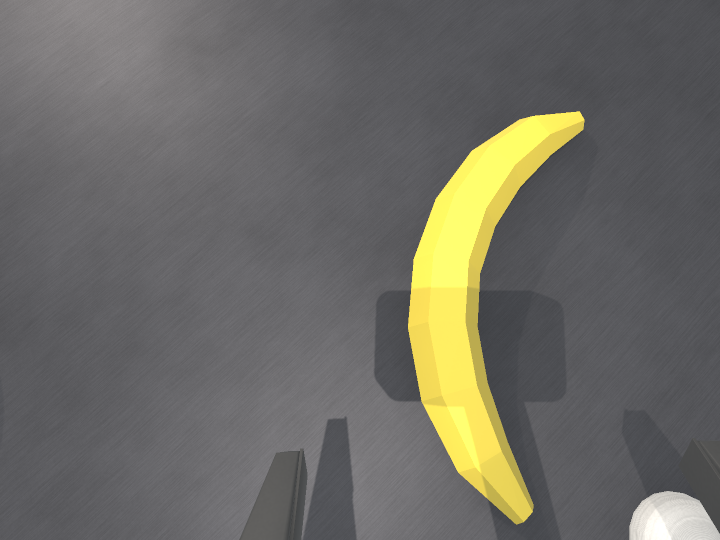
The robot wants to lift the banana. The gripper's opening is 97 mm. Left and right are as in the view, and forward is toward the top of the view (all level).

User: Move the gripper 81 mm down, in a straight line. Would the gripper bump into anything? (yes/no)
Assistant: yes
